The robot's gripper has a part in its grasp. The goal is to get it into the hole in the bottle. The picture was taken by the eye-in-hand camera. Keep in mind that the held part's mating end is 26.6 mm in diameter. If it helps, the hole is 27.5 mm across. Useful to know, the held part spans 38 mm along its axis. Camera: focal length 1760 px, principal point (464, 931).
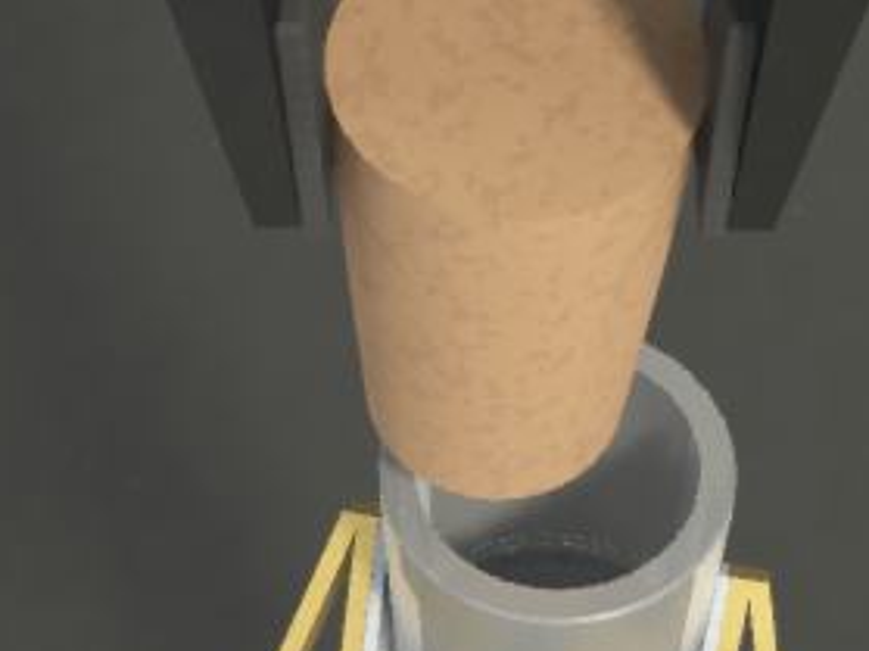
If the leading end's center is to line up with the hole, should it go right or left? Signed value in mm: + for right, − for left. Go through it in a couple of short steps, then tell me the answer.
Leading end at (495, 387), hole at (557, 465)
Gap along the axis ≈ 6.3 mm
Pushed straight in, it lands at (495, 429)
Its miss has a component of 63.1 px left
Scale that way ≈ 10.37 px/mm
Offset = 63.1 / 10.37 = 6.1 mm
Answer: 6.1
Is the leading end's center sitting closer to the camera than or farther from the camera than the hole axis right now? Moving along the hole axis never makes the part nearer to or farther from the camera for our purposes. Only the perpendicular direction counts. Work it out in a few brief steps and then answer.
Leading end at (495, 387), hole at (557, 465)
Gap along the axis ≈ 6.3 mm
Pushed straight in, it lands at (495, 429)
Its miss has a component of 35.2 px farther from the camera
Scale that way ≈ 8.7 px/mm
Offset = 35.2 / 8.7 = 4.0 mm
Answer: farther
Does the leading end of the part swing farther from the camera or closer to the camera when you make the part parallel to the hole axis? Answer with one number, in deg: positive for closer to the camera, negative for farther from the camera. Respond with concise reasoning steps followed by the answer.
If it were straight, the part would be seen about 38° from end-on
It's seen about 36° from end-on
Its back end leans 38 - 36 = 2° closer to the camera, so its leading end points farther from the camera
Answer: 2
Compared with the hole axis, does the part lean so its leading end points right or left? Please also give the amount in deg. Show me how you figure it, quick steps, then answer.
Leading end at (495, 387)
30 mm back along its center line: (511, 149)
If it were straight, that would be at (495, 140)
The difference has a component of 16.6 px right
At about 12.9 px/mm, that's 16.6 / 12.9 = 1.3 mm
Its back end leans asin(1.3 / 30) = 2° that way, so its leading end points left
Answer: left, 2°
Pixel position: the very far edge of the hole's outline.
(559, 348)
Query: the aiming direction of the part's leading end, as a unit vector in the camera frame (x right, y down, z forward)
[-0.03, 0.32, 0.95]
